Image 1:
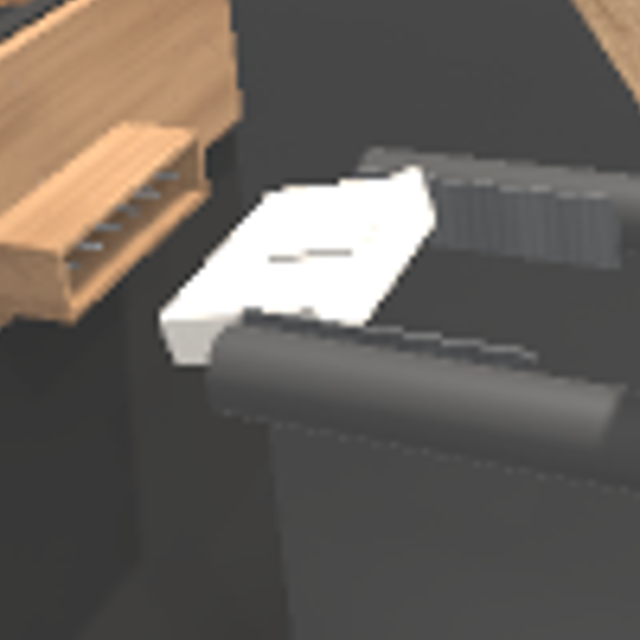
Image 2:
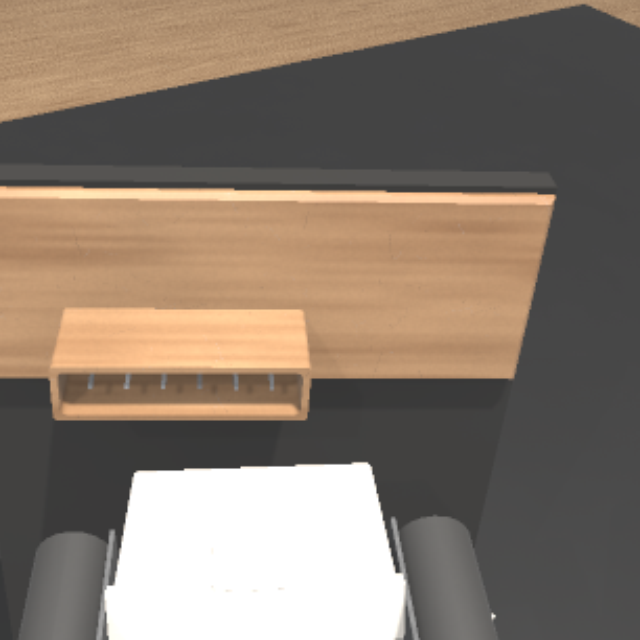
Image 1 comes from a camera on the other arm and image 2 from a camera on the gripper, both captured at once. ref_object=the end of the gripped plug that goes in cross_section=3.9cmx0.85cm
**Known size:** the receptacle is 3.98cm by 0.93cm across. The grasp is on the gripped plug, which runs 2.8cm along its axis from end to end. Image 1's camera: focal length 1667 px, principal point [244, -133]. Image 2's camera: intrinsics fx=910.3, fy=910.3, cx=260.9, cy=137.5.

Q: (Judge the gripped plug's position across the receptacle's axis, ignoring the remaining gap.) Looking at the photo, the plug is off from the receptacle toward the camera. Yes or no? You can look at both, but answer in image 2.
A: No
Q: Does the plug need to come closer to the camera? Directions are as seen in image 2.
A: Yes.
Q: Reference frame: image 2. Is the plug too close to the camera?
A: No.
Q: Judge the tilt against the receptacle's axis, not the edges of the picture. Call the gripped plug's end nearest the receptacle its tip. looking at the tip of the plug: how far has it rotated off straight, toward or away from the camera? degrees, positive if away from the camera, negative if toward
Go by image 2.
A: +13.5°
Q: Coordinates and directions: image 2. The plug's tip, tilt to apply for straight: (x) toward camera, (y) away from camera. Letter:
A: x
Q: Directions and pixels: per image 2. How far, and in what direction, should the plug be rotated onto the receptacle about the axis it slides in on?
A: 3.3 degrees clockwise
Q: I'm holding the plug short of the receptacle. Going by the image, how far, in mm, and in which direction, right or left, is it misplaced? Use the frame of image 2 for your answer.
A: 11.9 mm, right
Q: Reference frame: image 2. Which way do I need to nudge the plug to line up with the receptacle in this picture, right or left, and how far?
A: Left, 11.9 mm
